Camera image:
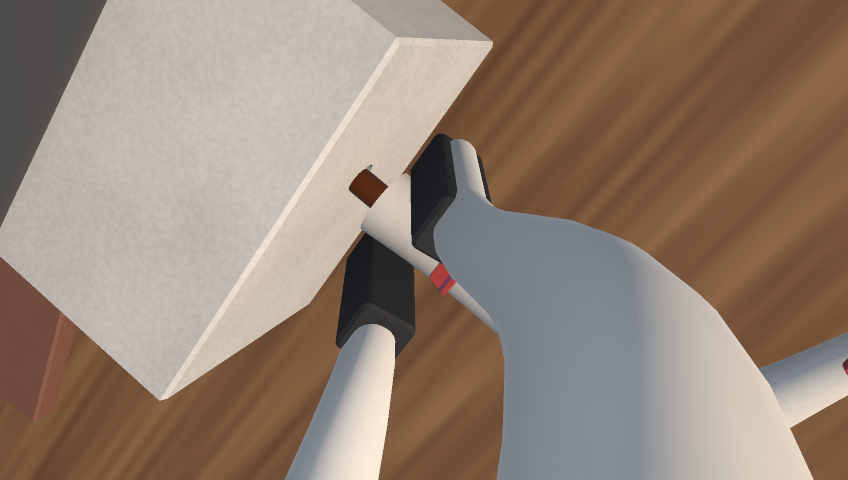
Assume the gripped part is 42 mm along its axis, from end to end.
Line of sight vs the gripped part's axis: 77.1°
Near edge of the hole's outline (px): (359, 174)
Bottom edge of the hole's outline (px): (352, 188)

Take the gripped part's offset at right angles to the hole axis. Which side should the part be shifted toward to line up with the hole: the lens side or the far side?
the far side

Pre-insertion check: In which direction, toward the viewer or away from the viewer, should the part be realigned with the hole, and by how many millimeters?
Away from the viewer, 1.8 mm
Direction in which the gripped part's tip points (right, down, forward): [-0.76, -0.64, 0.11]

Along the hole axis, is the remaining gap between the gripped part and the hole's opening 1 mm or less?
Yes
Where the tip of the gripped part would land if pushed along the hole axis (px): (356, 178)
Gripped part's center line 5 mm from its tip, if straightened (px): (384, 201)
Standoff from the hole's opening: 0.2 mm
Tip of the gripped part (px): (357, 179)
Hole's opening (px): (362, 176)

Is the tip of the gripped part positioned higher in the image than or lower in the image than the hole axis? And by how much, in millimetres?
Lower, 0.7 mm

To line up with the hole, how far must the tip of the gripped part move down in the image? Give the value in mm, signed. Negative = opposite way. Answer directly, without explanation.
-0.7
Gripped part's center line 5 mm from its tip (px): (384, 201)
